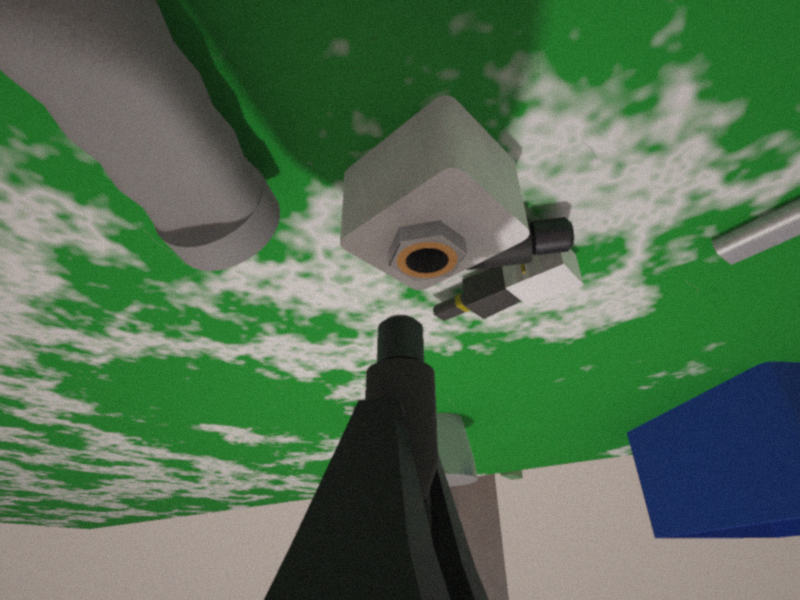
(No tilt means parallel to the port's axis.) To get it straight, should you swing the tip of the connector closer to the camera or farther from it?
closer
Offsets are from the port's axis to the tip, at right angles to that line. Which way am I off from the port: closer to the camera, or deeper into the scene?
Deeper into the scene.
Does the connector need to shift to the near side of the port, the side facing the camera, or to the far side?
near
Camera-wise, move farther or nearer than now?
Nearer
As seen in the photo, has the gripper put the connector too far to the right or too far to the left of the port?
It has put it too far to the left.
